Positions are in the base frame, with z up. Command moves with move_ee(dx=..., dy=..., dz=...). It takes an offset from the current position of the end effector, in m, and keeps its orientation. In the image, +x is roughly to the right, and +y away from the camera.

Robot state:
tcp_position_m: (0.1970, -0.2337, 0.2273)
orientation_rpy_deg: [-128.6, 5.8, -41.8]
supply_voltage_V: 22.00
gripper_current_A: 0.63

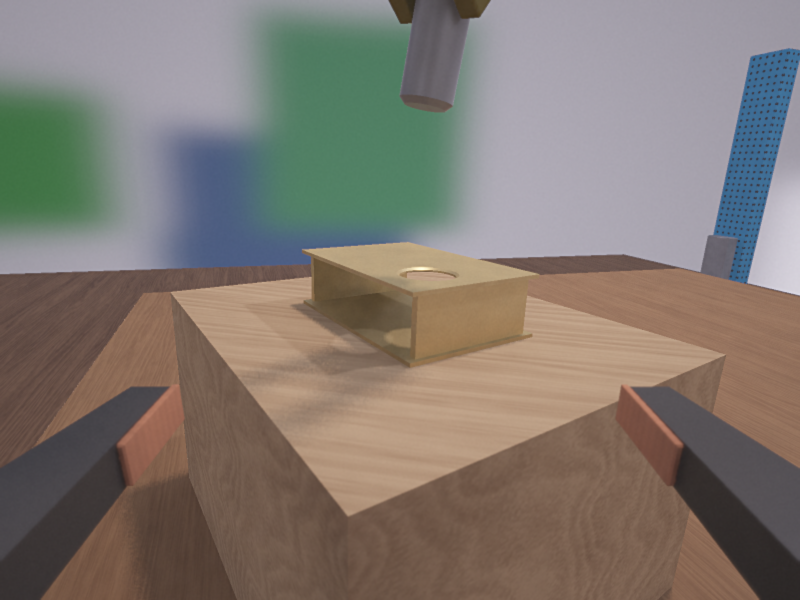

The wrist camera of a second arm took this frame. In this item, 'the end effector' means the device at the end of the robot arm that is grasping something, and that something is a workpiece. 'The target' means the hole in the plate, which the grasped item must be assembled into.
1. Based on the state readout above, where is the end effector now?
(0.1970, -0.2337, 0.2273)

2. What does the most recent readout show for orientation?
[-128.6, 5.8, -41.8]
